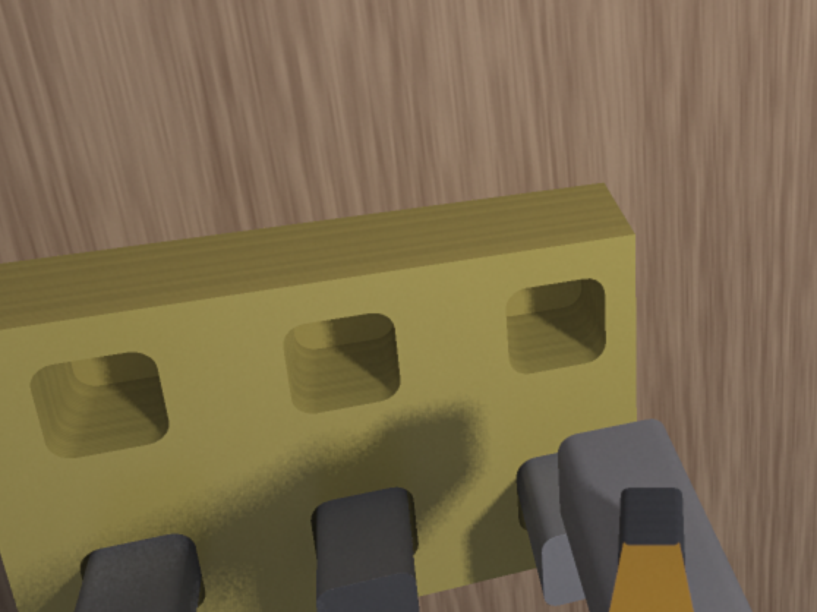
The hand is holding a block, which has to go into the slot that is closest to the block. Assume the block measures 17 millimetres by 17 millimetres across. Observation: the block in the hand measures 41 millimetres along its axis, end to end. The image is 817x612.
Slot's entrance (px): (557, 326)
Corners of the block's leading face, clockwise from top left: (556, 437), (665, 415), (664, 501), (560, 525)
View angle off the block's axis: 44 deg
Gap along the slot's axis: 0.042 m
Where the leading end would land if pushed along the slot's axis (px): (555, 323)
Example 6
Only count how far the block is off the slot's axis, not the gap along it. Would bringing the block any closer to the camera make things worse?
Yes
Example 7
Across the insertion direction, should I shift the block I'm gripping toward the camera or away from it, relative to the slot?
I should shift it away from the camera.
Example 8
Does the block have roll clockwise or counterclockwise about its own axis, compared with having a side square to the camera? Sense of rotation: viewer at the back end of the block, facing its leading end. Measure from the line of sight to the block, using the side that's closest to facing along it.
Clockwise
